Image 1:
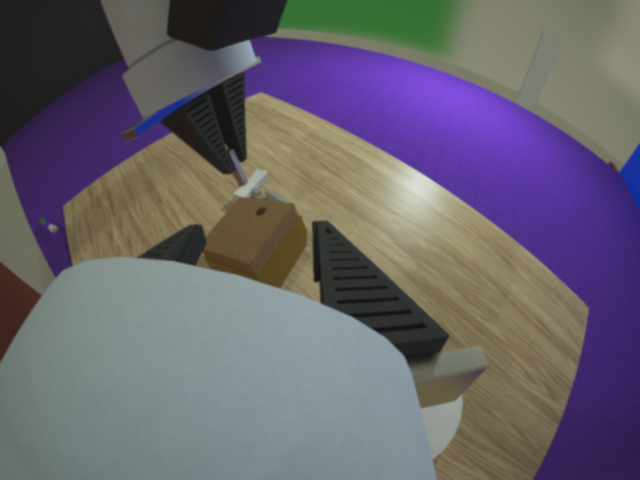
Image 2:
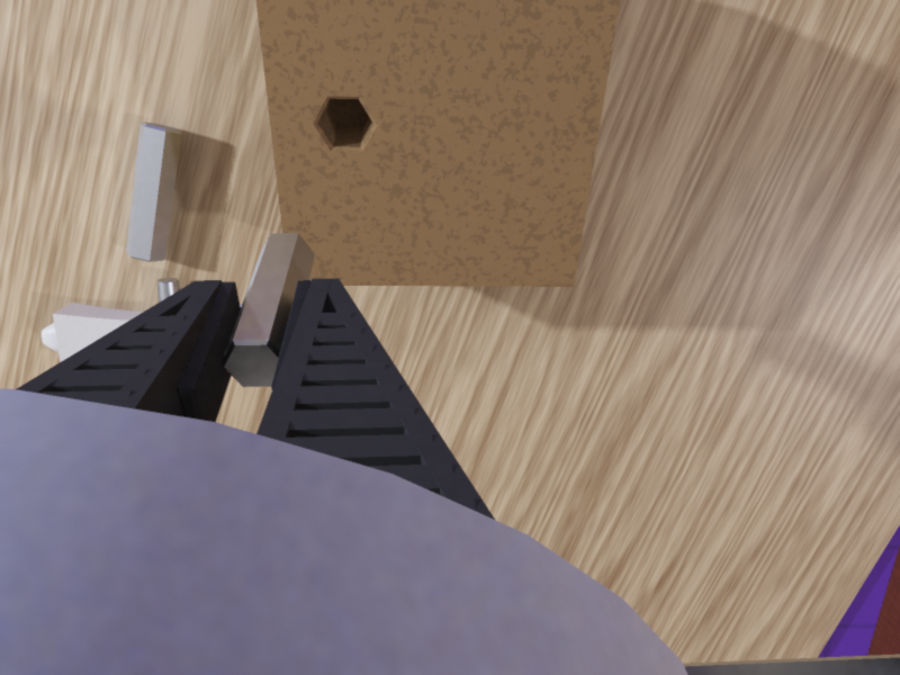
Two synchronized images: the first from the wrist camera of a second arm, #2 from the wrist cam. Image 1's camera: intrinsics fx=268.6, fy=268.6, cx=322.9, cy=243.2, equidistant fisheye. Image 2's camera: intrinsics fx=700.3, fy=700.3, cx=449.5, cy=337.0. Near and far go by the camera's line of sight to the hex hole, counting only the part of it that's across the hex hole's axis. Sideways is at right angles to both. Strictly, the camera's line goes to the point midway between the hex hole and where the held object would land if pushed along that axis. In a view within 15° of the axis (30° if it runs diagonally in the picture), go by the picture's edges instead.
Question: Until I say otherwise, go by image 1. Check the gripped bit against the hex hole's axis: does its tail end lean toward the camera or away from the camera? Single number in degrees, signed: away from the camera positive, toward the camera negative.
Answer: 0
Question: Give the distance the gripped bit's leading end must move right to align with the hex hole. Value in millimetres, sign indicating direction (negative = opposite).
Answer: 2
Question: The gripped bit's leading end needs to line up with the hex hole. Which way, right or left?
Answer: right
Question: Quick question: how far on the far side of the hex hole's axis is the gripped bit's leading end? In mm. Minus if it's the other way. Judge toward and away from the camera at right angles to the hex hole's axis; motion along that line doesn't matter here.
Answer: 17
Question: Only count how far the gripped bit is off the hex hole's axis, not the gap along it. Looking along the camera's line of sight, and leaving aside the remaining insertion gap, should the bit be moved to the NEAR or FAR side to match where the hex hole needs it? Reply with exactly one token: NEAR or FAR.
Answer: NEAR
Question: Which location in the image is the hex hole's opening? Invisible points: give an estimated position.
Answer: (260, 211)
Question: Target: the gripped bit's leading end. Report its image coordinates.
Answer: (243, 183)
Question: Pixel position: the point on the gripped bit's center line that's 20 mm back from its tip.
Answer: (232, 162)
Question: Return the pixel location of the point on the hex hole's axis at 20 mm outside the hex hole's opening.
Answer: (250, 190)
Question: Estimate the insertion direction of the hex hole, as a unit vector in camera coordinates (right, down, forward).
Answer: [0.22, 0.66, 0.72]
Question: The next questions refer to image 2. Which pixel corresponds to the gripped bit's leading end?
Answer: (287, 252)
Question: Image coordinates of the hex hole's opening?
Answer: (345, 124)
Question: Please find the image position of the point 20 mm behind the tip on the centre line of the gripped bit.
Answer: (267, 321)
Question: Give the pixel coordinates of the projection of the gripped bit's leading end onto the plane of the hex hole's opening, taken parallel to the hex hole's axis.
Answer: (301, 204)
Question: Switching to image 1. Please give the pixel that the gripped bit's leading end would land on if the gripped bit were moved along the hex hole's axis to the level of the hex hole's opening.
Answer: (252, 201)
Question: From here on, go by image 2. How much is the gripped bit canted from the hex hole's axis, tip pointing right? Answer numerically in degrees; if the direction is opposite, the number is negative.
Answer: 0
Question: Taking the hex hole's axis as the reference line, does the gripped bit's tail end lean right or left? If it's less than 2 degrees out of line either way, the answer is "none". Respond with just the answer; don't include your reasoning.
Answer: none
